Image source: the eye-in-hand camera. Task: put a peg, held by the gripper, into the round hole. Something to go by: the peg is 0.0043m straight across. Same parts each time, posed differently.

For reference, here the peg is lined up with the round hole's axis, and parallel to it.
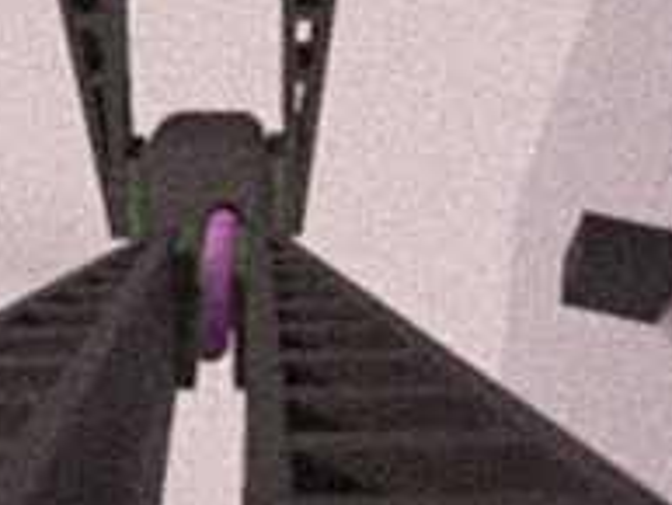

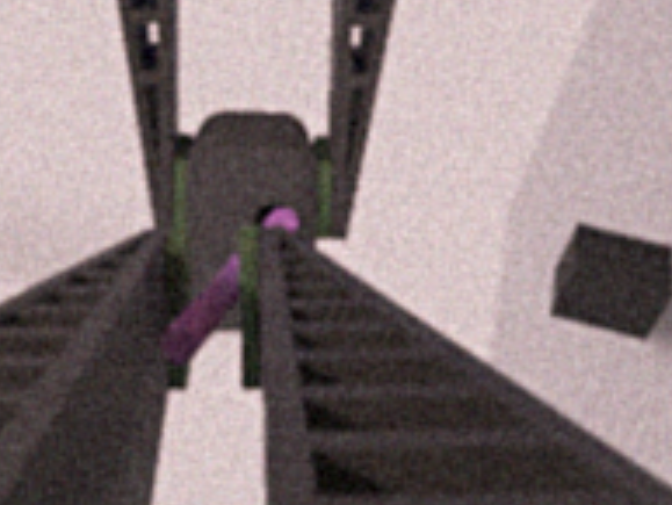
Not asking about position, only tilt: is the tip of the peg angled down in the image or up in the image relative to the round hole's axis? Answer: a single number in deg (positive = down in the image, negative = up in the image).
-1

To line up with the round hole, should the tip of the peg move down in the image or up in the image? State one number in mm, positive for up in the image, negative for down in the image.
-0.8

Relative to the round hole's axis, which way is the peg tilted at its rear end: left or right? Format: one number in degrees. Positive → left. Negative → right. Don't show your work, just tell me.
11

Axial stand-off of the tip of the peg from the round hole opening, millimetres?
Hard to tell when looking along the axis: probably 0 to 22 mm. A look from the side would settle it.

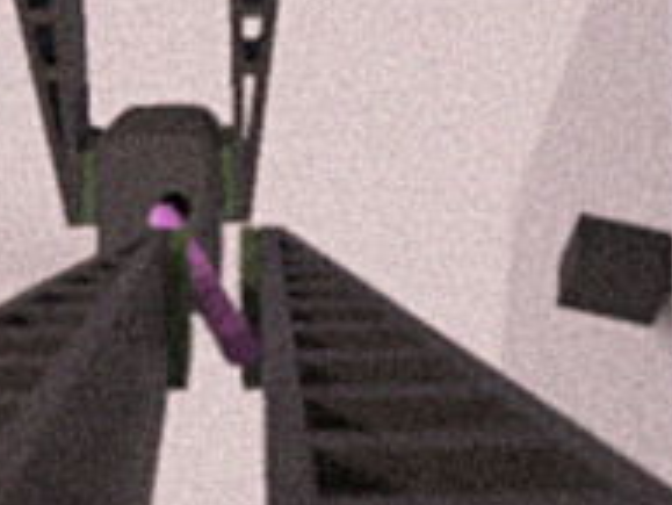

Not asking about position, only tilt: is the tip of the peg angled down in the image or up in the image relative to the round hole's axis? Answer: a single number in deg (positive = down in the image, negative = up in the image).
-2

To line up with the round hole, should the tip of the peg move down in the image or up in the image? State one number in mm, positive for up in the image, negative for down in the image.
-0.6

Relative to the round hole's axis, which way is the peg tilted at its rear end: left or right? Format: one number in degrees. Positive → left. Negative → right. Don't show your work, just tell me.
-11

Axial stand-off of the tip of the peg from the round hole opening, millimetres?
Hard to tell when looking along the axis: probably 8 to 31 mm. A look from the side would settle it.

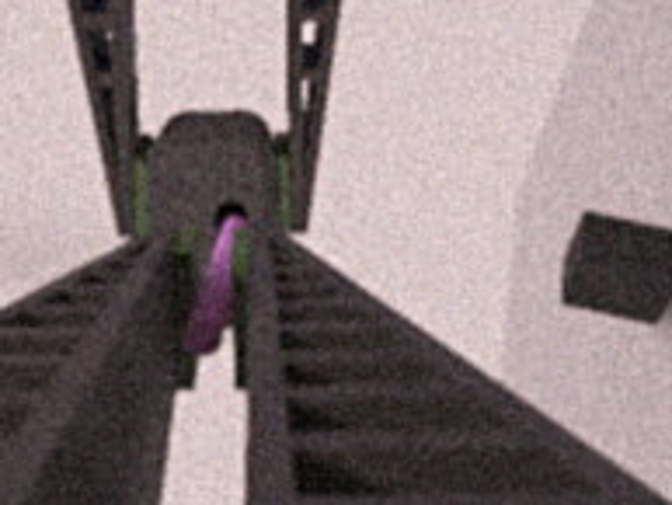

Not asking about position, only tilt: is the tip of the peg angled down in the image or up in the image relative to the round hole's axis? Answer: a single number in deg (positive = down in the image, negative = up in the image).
2

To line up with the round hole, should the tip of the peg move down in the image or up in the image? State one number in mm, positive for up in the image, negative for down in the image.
1.1

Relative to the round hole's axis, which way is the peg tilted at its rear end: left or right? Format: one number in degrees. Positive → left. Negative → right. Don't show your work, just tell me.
2

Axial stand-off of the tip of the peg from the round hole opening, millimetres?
Hard to tell when looking along the axis: probably 2 to 24 mm. A look from the side would settle it.

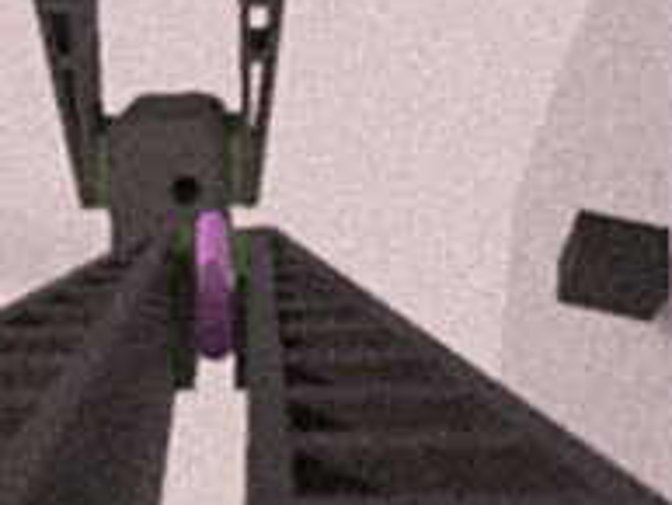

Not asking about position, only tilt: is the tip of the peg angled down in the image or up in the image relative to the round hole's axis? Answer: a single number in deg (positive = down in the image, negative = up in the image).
0

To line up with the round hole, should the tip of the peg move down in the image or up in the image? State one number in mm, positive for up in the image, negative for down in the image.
2.1

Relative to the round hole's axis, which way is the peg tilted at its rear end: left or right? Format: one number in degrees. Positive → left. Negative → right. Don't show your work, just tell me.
-2

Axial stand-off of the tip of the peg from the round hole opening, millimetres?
Hard to tell when looking along the axis: probably 16 to 39 mm. A look from the side would settle it.

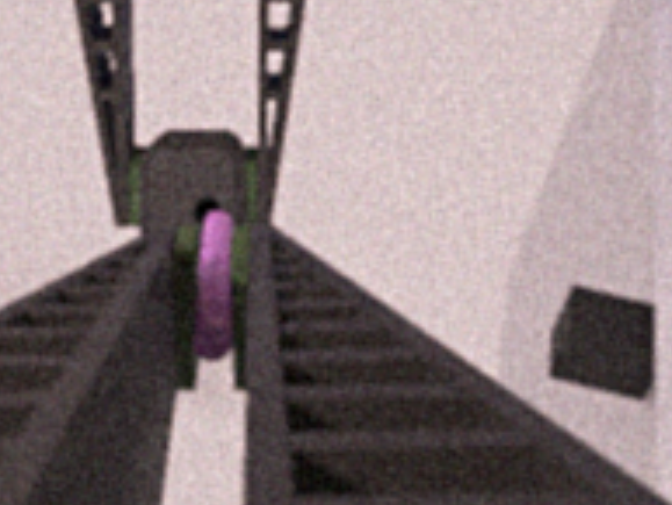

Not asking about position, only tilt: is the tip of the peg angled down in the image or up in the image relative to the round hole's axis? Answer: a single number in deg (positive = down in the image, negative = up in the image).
-3

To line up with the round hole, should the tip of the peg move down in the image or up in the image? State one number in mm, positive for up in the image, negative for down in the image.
-4.6

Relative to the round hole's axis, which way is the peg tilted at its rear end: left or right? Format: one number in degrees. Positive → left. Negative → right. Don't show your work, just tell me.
-1

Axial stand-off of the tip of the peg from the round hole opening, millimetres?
Hard to tell when looking along the axis: probably 47 to 73 mm. A look from the side would settle it.

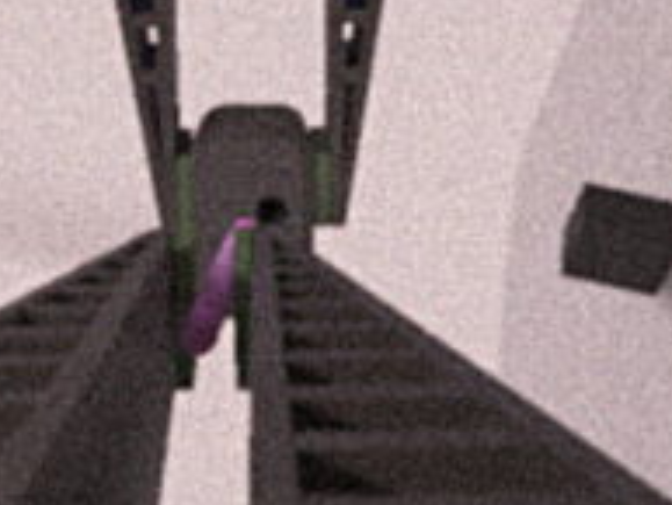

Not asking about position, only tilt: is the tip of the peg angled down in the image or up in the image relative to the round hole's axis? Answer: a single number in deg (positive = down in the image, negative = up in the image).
3

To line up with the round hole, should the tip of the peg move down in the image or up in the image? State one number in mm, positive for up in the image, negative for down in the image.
0.7

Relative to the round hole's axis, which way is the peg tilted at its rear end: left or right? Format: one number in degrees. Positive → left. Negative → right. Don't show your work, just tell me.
4

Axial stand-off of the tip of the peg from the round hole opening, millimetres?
Hard to tell when looking along the axis: probably 8 to 30 mm. A look from the side would settle it.
